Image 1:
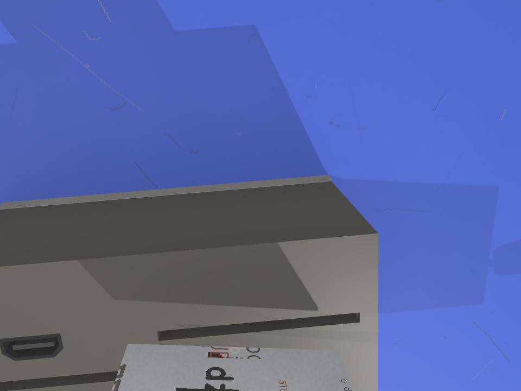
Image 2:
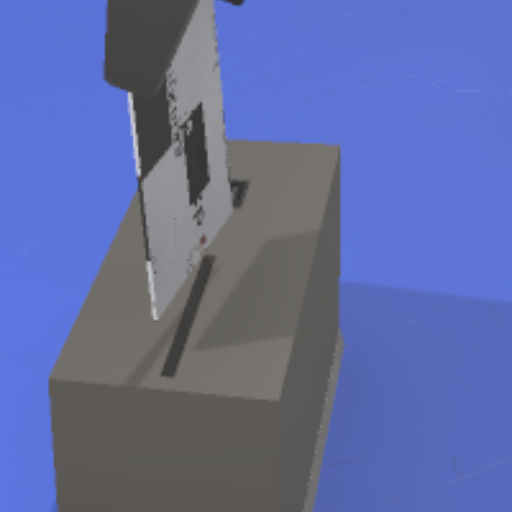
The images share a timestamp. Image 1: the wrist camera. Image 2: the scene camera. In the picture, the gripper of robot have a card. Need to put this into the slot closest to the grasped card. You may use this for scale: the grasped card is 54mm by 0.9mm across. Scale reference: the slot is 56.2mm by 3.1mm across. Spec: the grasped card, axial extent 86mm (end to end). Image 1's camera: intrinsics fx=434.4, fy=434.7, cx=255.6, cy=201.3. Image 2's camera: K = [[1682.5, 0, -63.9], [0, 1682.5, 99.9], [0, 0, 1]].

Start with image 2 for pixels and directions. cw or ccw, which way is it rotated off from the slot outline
cw
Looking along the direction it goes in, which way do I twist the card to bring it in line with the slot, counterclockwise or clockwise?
Twist it 8.8° counterclockwise.
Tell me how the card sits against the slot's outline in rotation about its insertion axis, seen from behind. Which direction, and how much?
Clockwise, 8.8 degrees
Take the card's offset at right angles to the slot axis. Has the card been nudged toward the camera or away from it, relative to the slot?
Away from it
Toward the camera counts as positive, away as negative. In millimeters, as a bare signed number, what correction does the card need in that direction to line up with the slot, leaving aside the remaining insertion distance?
6.4
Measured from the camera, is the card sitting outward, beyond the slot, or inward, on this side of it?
Outward
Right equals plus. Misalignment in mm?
1.6 mm
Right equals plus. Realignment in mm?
-1.6 mm
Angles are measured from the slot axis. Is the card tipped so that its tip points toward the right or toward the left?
Its tip points toward the right.
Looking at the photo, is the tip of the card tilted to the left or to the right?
To the right.
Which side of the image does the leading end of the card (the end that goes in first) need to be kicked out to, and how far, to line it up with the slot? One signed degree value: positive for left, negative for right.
3.5°
